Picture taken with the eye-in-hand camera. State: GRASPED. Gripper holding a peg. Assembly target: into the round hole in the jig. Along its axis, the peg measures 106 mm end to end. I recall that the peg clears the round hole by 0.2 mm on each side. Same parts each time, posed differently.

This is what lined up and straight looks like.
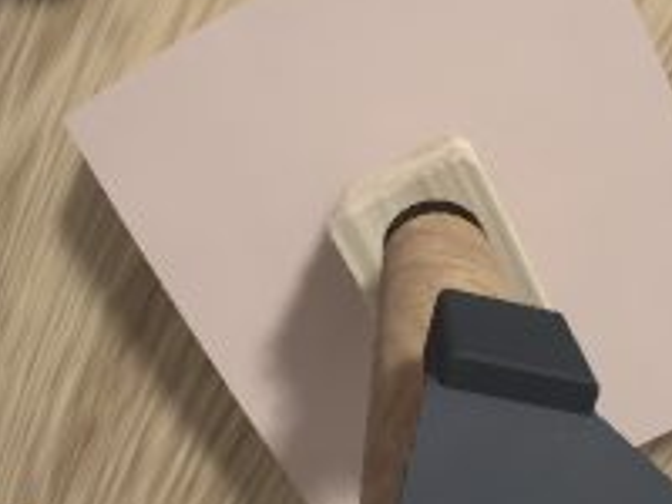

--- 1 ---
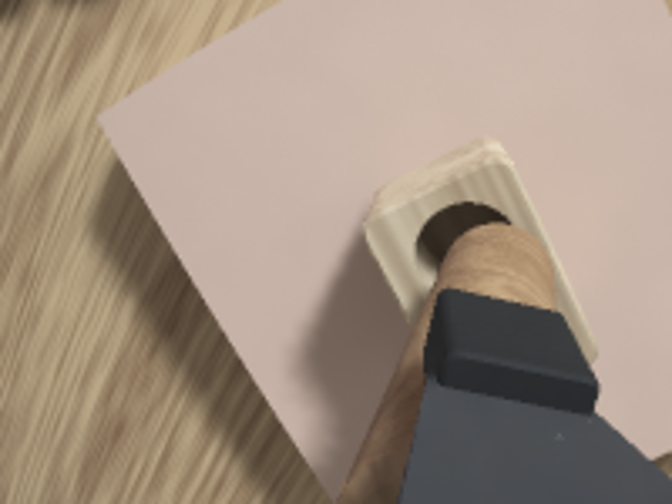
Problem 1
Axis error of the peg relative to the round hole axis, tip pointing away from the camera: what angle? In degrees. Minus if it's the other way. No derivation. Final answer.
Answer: 2
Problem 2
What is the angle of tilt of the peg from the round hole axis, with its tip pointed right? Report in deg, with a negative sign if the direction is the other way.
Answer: 7
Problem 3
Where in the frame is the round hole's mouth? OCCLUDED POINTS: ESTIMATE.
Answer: (468, 254)
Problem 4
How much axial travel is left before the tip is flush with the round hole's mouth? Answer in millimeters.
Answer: Hard to tell from this far: roughly 3 to 23 mm. A closer look would settle it.

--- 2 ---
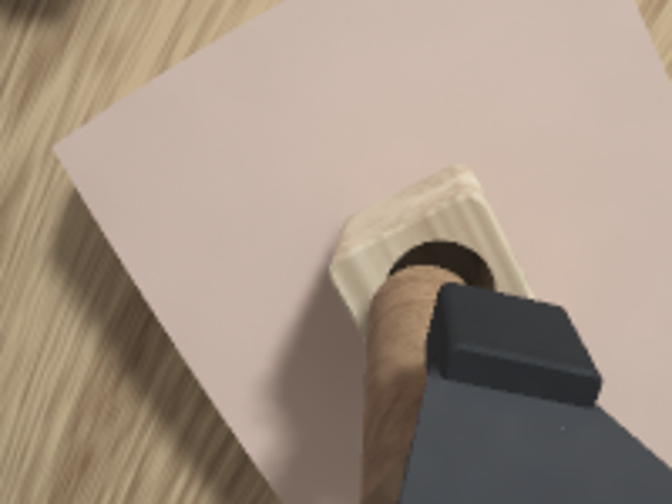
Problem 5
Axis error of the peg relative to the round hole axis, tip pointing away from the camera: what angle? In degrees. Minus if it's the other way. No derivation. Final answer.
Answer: 7
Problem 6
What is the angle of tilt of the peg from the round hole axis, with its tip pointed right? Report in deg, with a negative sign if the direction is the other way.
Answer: -3
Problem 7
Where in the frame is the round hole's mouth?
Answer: (440, 294)
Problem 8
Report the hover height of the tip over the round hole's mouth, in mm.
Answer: 1.6 mm

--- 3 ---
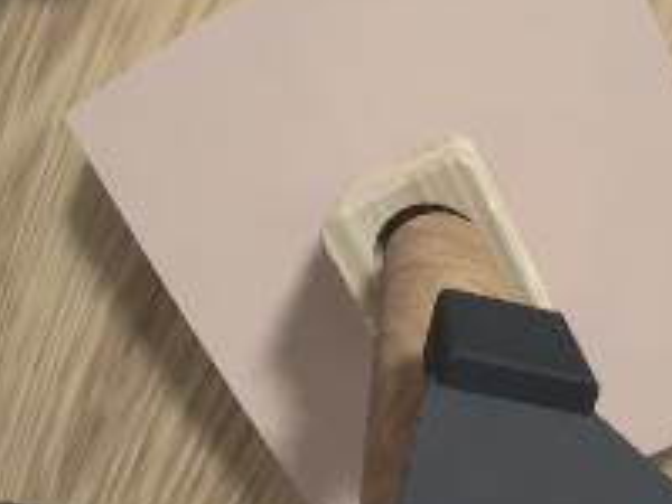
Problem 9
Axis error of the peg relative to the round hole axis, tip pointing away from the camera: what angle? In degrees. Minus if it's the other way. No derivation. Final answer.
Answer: 1
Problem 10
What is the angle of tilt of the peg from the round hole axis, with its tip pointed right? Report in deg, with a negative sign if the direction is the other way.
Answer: -3
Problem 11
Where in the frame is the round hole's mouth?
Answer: (428, 257)
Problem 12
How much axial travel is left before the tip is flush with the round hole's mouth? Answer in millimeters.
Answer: Hard to tell from this far: roughly 0 to 16 mm. A closer look would settle it.

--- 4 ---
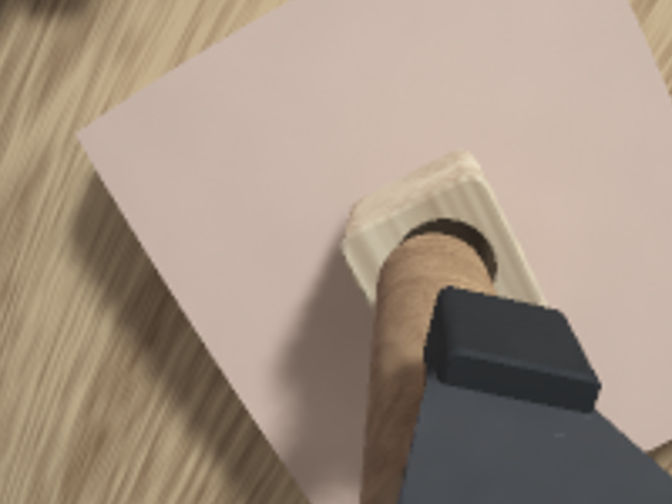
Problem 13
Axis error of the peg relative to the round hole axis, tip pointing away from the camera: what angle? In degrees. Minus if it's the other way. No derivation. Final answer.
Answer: 3
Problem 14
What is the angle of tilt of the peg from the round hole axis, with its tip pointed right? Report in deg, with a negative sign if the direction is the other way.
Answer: -1
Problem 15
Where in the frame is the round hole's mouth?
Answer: (444, 269)
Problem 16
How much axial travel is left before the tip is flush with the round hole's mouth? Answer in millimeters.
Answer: Hard to tell from this far: roughly 6 to 26 mm. A closer look would settle it.

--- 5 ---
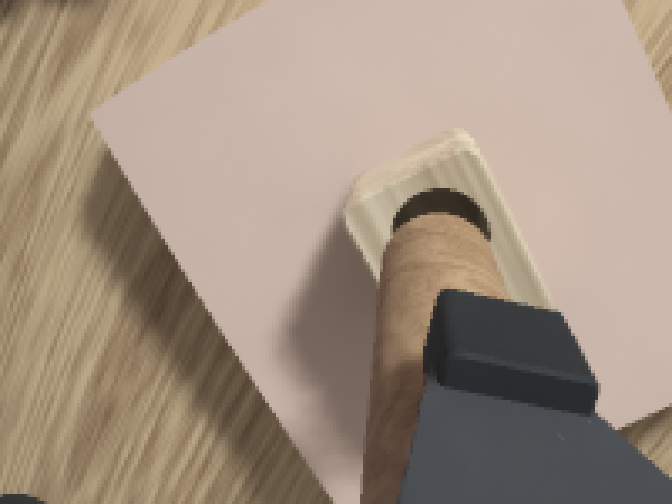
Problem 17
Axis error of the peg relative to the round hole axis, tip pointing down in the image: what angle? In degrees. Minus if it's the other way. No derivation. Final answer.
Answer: 0
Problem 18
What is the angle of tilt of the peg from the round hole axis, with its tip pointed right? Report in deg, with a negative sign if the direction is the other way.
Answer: 0
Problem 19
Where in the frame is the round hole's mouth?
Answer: (440, 236)
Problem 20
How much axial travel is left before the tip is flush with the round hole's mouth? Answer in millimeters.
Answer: Hard to tell when looking along the axis: roughly 19 to 40 mm. A look from the side would help.

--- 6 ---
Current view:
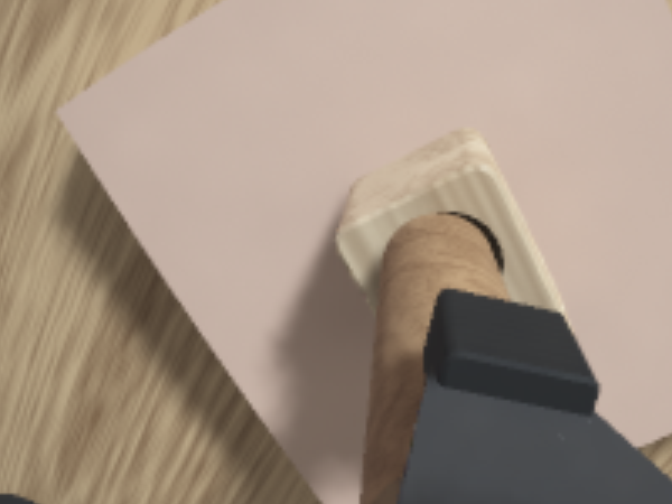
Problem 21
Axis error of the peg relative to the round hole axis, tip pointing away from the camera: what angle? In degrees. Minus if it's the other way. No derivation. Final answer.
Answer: 5
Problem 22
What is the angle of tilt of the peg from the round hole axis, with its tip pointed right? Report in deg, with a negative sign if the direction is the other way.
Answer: -1
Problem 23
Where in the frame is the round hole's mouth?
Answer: (447, 265)
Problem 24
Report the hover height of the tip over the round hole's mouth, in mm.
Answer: 1.9 mm

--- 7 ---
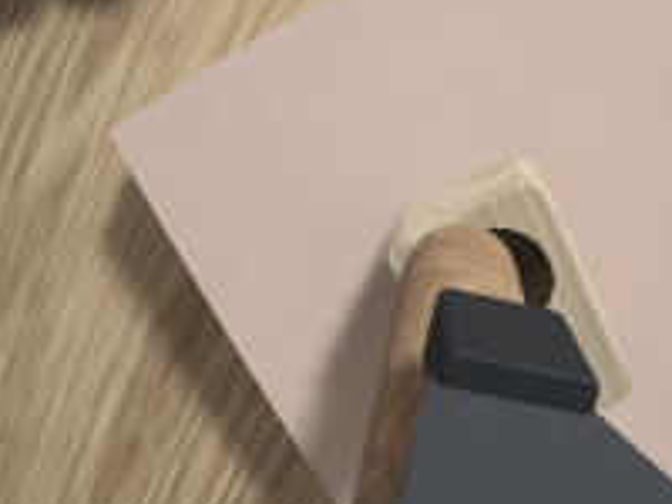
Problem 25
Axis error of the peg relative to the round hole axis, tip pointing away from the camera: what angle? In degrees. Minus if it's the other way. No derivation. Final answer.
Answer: 1
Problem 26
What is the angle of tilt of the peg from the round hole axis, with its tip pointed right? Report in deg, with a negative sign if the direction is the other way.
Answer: 0
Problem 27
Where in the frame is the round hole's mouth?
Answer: (497, 283)
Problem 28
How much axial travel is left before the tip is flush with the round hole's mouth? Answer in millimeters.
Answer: Hard to tell from this far: roughly 0 to 11 mm. A closer look would settle it.
